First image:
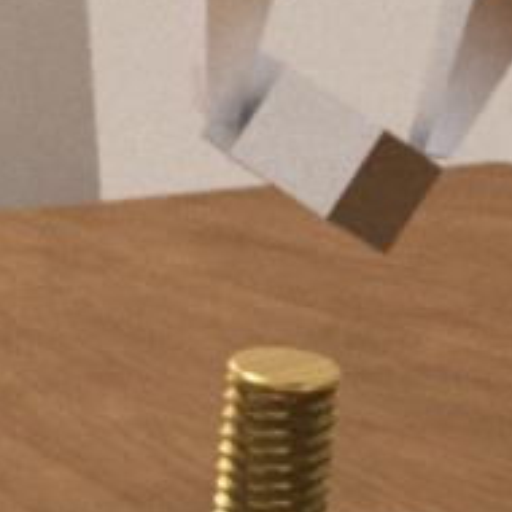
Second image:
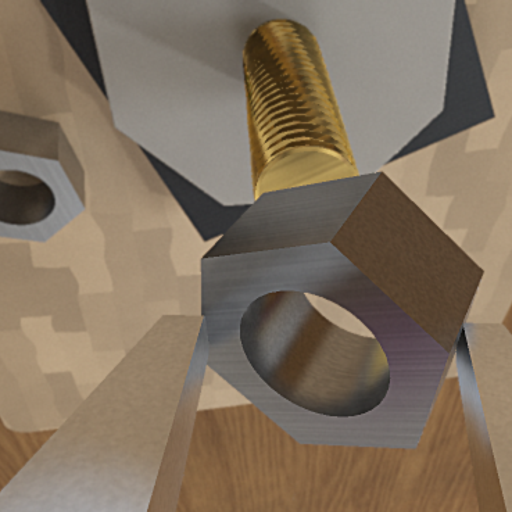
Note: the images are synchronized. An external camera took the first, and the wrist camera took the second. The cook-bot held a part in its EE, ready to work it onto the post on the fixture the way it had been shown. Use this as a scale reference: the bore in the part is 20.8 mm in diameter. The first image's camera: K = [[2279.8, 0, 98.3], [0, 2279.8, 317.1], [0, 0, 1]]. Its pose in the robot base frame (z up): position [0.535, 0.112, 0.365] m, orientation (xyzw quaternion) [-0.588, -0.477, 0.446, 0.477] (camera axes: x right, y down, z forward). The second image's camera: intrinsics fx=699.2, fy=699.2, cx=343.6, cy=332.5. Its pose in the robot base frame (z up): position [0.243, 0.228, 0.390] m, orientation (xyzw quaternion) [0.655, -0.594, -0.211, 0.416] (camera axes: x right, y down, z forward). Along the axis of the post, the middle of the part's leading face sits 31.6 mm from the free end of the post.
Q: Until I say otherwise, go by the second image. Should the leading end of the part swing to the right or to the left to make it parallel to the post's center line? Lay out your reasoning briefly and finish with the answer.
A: Leading end at (360, 281)
10 mm back along its center line: (334, 324)
If it were straight, that would be at (372, 327)
The difference has a component of 36.9 px to the left
At about 7.5 px/mm, that's 36.9 / 7.5 = 4.9 mm
Its back end leans asin(4.9 / 10) = 29° that way, so its leading end points to the right
=> Left
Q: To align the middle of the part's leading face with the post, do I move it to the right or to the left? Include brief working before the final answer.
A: Leading end at (360, 281), post at (308, 196)
Gap along the axis ≈ 31.6 mm
Pushed straight on, it lands at (332, 171)
Its miss has a component of 29.0 px to the right
Scale that way ≈ 5.6 px/mm
Offset = 29.0 / 5.6 = 5.2 mm
=> Left
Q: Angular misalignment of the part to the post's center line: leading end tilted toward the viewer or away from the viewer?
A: Away
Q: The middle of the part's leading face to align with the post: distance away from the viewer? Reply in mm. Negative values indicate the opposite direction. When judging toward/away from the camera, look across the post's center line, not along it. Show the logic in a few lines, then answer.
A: The second image: leading end at (360, 281), post at (308, 196)
The first image: leading end at (291, 194), post at (285, 364)
Let g be the gap along the axis, d the offset away from the second image's camera, and s the offset to the right in the second image
s ≈ 5.2 mm
In the second image it looks 13.1 mm out along the axis: 0.53 g + 0.85 d - 0.03 s = 13.1
In the first image it looks 27.8 mm out along the axis: 0.95 g + 0.27 d - 0.18 s = 27.8
Solving: g = 31.4 mm, d = -4.0 mm
=> 4.0
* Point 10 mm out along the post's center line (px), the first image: (291, 309)
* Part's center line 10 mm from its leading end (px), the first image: (325, 143)
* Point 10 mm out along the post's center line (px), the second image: (314, 228)
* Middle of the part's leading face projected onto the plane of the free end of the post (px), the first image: (272, 375)
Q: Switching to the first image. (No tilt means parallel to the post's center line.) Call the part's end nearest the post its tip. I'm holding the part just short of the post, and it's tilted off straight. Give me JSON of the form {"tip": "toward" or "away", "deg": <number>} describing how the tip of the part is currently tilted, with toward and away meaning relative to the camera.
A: {"tip": "toward", "deg": 13}
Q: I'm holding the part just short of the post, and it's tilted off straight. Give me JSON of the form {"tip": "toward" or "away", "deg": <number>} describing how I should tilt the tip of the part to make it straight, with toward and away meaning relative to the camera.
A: {"tip": "away", "deg": 13}
